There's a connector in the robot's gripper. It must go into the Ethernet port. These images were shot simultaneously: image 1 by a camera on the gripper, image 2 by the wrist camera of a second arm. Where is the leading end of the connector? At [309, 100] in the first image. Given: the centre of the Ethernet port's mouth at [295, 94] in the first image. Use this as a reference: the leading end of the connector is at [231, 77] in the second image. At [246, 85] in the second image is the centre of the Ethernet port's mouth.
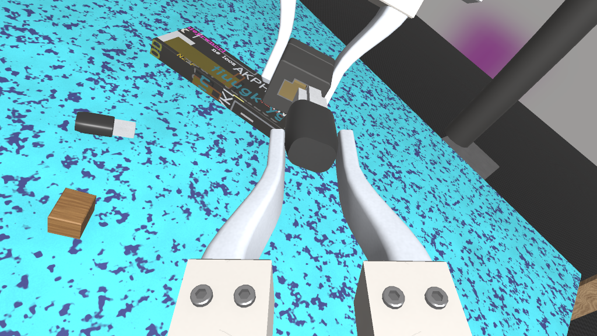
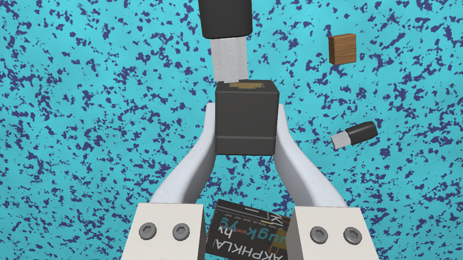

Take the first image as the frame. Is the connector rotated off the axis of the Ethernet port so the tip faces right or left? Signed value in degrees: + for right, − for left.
-6.7
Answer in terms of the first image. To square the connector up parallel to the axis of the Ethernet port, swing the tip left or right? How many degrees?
right, 6.7°
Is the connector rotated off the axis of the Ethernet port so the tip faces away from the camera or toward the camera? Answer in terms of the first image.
away
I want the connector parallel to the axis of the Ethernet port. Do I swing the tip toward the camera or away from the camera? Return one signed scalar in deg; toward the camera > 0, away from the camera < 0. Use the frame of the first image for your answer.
+7.5
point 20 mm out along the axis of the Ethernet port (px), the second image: [248, 27]
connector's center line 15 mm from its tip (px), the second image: [227, 34]
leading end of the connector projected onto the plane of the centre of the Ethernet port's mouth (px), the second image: [231, 85]
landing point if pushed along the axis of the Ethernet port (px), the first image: [310, 96]
